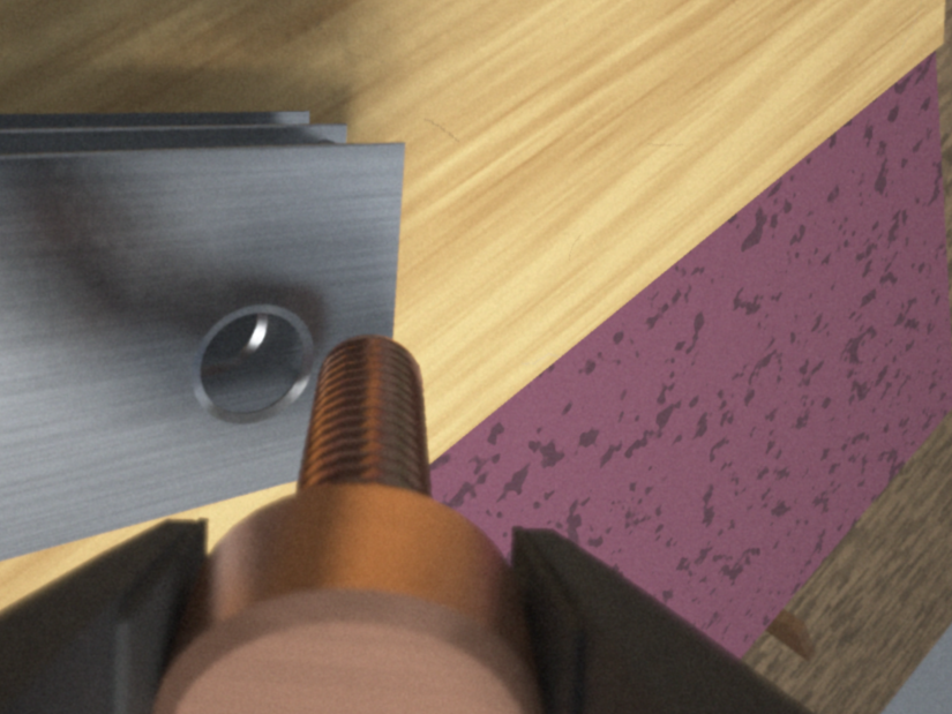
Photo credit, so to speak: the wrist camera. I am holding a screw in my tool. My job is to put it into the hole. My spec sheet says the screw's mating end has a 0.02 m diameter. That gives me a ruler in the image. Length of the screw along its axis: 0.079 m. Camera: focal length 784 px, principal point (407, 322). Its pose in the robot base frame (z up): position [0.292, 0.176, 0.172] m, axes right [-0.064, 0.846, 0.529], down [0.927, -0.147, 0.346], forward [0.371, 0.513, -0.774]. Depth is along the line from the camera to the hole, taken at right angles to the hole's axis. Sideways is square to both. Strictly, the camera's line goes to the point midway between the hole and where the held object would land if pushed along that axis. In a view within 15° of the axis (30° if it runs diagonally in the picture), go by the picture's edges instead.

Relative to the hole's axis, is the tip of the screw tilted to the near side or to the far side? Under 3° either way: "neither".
Far side

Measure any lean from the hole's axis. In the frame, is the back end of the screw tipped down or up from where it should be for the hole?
down

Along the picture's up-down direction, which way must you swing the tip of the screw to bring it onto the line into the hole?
Downward

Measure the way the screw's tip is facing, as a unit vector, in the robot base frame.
[-0.02, 0.51, -0.86]

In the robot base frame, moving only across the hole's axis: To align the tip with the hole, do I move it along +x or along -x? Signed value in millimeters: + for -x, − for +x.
0

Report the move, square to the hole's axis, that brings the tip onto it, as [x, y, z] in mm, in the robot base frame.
[-0.3, -17.2, 0.0]

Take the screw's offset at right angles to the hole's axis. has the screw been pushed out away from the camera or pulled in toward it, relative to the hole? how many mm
pushed out away from the camera, 12 mm
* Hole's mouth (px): (255, 365)
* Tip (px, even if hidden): (370, 379)
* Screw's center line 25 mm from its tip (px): (366, 452)
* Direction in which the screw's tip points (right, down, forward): [-0.02, -0.39, 0.92]
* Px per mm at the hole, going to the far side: 4.5
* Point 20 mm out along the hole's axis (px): (300, 411)
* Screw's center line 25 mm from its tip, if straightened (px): (445, 441)
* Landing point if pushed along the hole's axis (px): (336, 352)
